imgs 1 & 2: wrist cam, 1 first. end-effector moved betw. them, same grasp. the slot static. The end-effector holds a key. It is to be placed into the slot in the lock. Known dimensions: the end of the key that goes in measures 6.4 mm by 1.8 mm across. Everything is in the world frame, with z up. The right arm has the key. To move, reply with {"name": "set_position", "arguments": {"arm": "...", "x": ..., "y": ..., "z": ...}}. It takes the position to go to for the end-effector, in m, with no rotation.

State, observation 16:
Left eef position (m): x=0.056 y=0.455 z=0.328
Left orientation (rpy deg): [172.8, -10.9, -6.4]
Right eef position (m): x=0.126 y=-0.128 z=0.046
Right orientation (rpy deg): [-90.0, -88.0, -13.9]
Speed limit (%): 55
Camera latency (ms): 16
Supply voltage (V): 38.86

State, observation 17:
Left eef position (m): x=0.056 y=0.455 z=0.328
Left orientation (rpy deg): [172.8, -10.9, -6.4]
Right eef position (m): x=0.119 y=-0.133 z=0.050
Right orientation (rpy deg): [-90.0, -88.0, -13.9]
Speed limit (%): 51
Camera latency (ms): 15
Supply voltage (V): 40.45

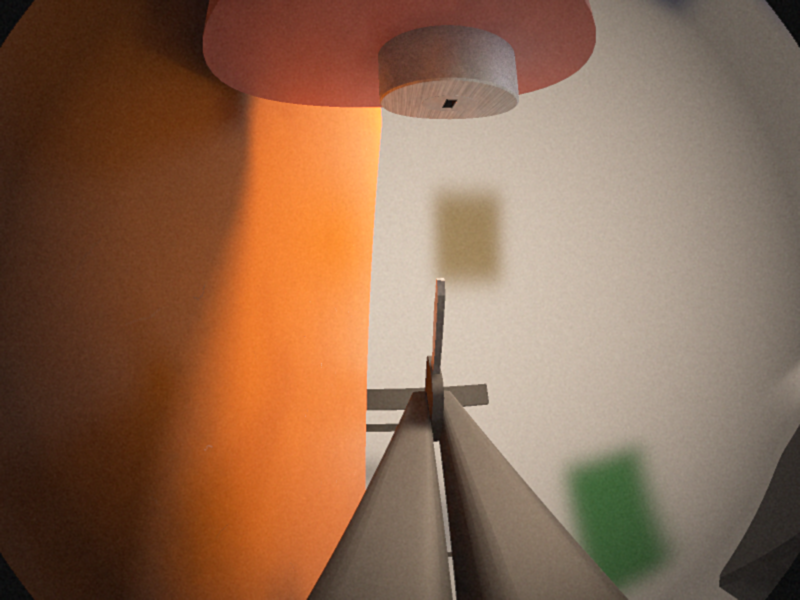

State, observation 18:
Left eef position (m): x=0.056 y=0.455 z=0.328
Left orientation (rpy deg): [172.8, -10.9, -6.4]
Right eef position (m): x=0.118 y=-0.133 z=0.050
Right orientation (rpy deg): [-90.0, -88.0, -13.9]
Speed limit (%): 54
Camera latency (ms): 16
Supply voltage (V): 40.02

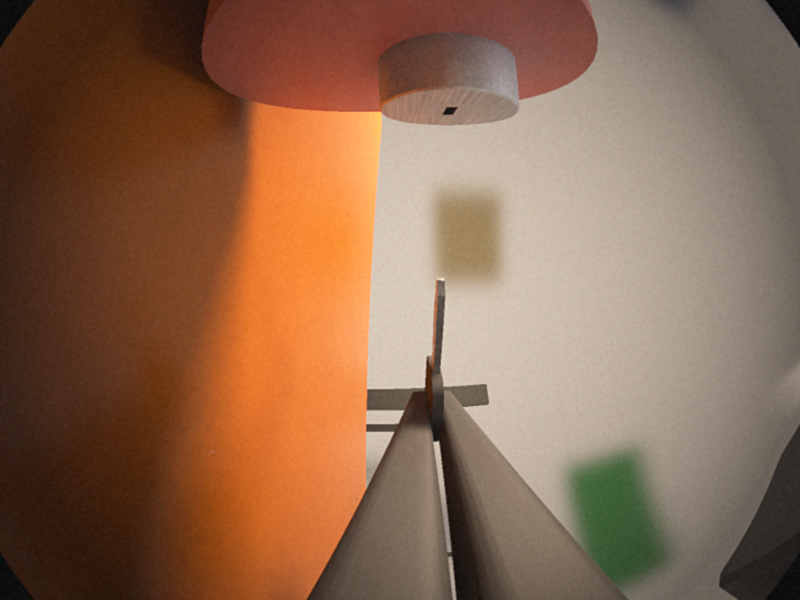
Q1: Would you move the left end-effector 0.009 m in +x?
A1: {"name": "set_position", "arguments": {"arm": "left", "x": 0.065, "y": 0.455, "z": 0.328}}
